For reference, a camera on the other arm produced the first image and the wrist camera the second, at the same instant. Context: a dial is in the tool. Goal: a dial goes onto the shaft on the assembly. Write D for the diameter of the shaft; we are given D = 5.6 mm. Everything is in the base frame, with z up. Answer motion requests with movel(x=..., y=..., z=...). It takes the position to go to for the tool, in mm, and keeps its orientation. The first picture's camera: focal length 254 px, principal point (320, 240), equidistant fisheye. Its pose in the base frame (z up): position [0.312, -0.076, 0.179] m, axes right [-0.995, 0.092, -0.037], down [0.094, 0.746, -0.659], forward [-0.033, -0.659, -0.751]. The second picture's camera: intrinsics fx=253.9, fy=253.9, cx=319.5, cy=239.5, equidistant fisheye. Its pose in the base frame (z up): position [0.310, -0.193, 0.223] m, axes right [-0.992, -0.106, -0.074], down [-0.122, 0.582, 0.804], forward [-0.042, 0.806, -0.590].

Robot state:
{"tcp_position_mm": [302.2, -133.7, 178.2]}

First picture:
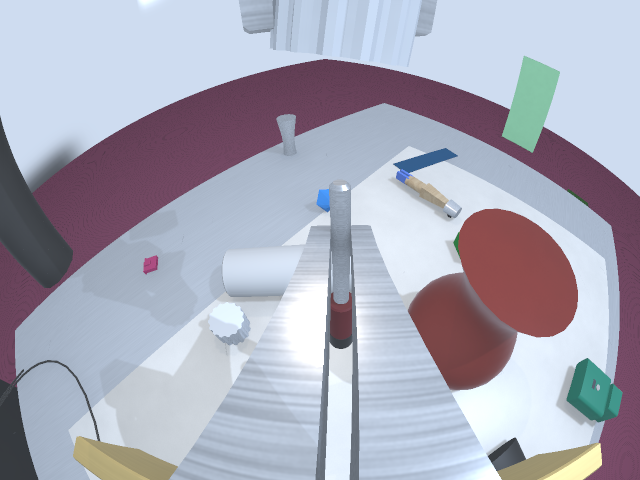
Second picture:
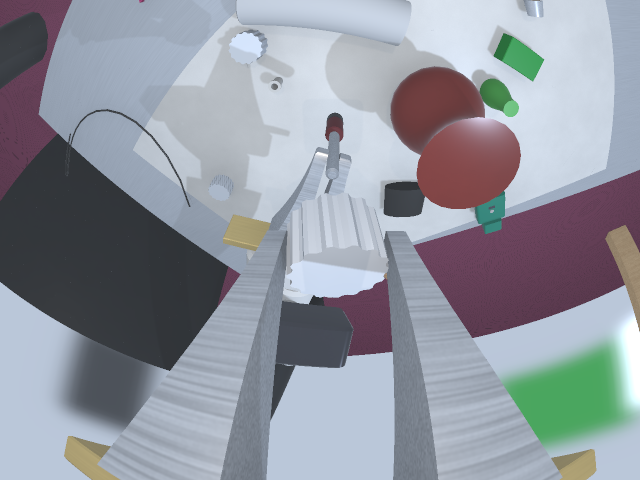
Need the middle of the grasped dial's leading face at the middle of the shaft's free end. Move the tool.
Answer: movel(x=302.9, y=-128.9, z=147.4)
